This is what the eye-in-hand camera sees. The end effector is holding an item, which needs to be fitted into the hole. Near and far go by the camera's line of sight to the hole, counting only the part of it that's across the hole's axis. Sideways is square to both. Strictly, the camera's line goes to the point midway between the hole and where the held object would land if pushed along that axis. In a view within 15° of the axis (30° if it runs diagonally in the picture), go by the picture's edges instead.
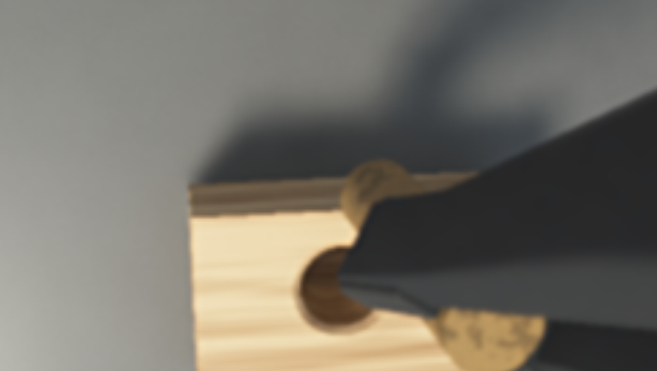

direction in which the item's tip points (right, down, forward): [-0.22, -0.33, 0.92]
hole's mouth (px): [343, 289]
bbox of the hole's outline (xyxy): [300, 247, 386, 329]
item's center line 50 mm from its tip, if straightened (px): [447, 292]
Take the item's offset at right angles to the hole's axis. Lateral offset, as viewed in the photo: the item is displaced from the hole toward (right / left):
Right
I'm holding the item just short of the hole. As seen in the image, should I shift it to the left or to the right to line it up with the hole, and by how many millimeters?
To the left, 14.4 mm
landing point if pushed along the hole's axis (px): [374, 192]
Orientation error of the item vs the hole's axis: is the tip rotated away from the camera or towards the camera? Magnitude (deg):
towards, 4°
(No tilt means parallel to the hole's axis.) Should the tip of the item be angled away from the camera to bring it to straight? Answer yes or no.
yes
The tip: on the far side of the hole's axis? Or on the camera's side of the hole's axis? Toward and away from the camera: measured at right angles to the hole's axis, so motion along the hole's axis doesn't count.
camera's side
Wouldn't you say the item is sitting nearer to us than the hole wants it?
Yes
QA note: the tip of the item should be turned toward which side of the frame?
Right
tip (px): [377, 196]
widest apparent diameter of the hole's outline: 87 px
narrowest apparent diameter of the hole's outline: 80 px
